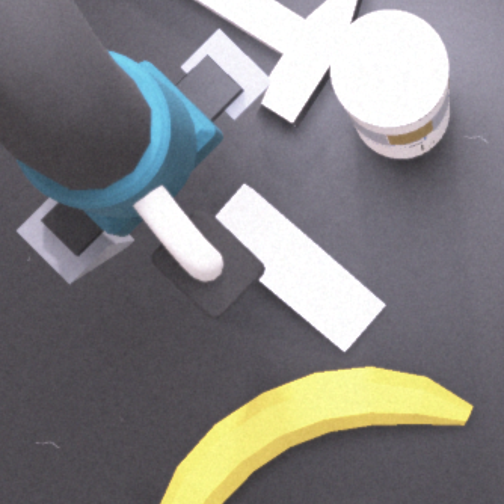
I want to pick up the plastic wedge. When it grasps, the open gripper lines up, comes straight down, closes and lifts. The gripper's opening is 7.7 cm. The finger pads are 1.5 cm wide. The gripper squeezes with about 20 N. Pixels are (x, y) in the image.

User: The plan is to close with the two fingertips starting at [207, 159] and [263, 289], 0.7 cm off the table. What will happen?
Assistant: A finger hits the plastic wedge on the way in.
